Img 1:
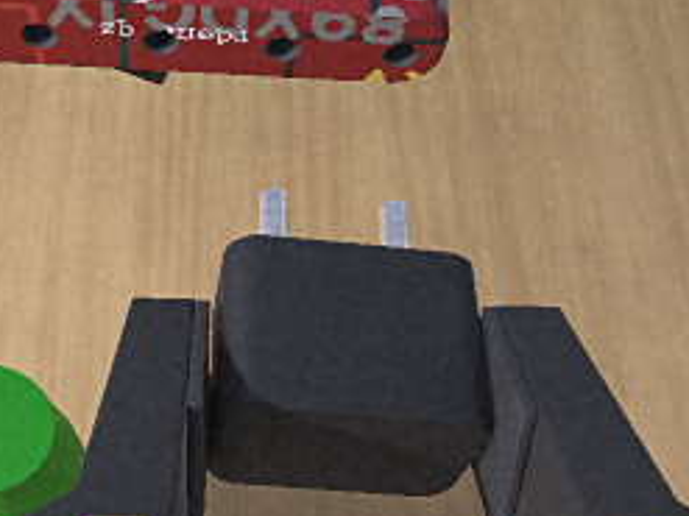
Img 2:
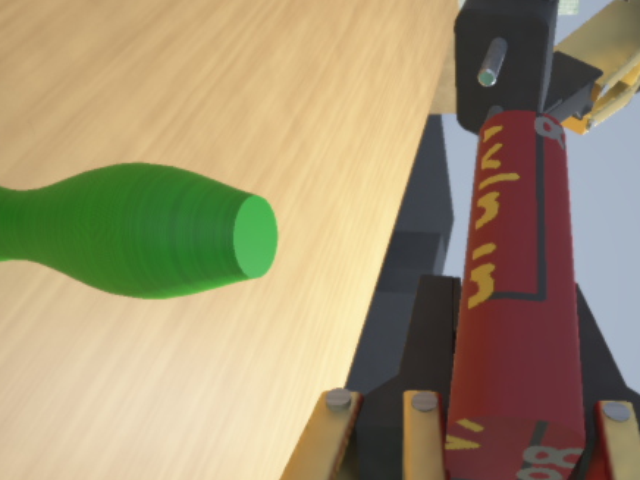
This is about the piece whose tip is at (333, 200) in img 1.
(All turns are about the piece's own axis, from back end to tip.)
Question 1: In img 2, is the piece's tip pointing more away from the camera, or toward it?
Toward

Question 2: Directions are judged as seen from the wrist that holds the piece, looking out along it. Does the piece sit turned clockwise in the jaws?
Yes

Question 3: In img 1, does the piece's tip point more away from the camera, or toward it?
Away

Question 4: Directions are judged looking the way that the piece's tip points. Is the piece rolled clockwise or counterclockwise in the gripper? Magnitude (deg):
Clockwise, 7 degrees
